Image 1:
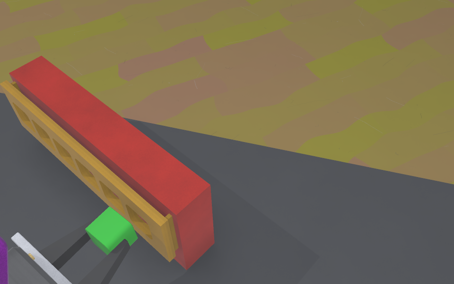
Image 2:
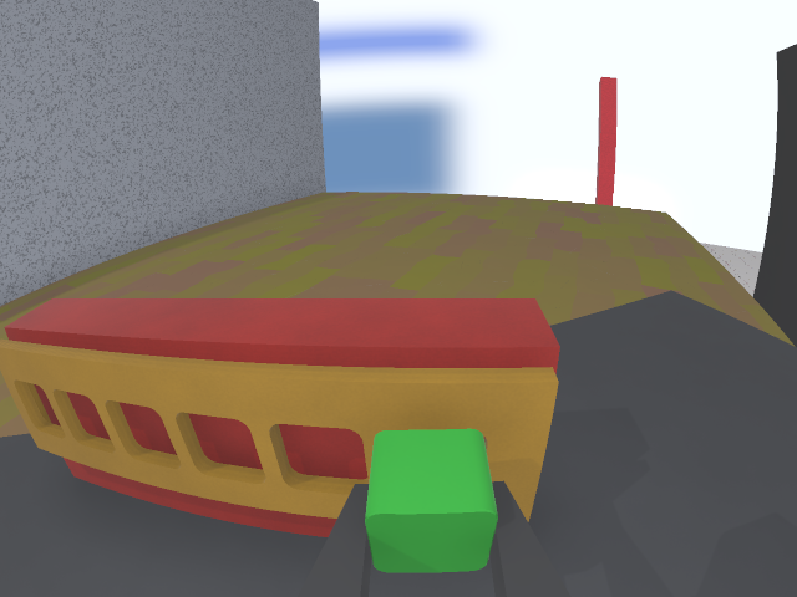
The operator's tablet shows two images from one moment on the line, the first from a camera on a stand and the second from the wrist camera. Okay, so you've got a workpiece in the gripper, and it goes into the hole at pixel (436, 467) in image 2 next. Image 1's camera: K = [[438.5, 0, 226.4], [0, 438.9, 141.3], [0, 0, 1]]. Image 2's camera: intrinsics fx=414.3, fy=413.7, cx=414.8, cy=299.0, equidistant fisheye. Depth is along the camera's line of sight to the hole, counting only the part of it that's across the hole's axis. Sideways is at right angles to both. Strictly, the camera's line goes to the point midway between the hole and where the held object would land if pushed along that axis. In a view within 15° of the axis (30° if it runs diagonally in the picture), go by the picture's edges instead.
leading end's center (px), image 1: (123, 222)
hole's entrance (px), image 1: (139, 222)
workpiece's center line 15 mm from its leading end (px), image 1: (107, 238)
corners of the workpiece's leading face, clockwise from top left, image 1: (108, 204), (132, 223), (138, 239), (116, 221)
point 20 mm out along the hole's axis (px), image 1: (117, 240)
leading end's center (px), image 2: (428, 465)
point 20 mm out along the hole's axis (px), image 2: (433, 527)
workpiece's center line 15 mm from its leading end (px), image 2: (430, 518)
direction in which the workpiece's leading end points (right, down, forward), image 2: [0.00, -0.42, 0.91]
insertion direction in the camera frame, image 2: [0.06, -0.38, 0.92]
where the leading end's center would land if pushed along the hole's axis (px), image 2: (430, 436)
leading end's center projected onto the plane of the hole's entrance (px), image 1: (135, 213)
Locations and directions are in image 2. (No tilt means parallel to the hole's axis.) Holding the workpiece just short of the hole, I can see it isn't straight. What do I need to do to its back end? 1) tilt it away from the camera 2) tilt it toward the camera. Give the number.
2
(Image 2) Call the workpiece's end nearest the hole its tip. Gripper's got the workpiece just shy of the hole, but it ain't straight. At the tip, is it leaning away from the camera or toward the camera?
Toward
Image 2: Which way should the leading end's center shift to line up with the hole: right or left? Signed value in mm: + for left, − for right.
-1.8
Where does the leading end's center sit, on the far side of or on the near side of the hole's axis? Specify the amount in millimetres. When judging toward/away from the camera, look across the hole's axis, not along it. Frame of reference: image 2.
11.1 mm to the near side
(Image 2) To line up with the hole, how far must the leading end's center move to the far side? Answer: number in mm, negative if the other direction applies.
+11.1
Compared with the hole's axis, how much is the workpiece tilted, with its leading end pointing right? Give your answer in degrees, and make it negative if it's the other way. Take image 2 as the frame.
-4
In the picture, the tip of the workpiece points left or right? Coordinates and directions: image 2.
left
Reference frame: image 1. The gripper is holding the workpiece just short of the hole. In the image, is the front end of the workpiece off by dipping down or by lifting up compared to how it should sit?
up
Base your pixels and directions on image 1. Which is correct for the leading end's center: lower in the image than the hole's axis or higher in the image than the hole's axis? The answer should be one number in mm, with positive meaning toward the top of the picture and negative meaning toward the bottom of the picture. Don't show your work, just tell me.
+6.9
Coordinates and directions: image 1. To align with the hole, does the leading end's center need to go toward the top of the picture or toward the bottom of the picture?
down
